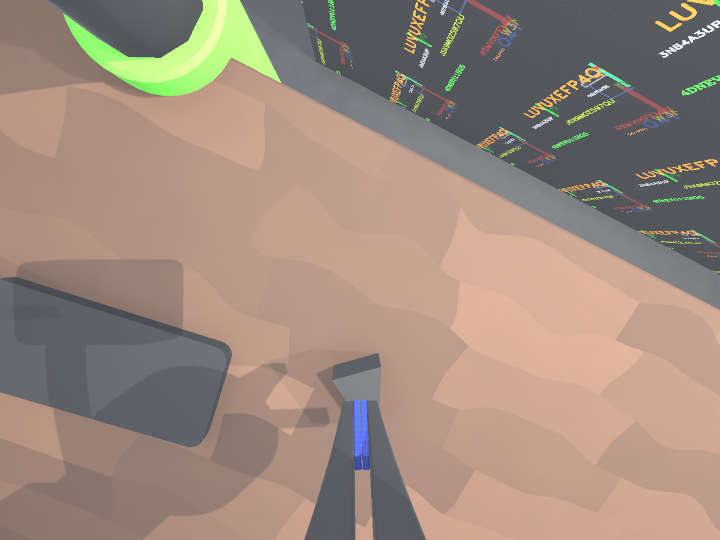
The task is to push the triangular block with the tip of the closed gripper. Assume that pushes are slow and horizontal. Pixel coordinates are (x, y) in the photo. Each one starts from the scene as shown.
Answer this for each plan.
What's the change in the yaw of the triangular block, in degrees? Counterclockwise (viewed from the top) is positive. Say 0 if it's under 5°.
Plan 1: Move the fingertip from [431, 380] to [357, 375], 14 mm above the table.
45
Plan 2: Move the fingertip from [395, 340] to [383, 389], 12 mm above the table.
0
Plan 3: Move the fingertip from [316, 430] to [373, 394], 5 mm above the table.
43
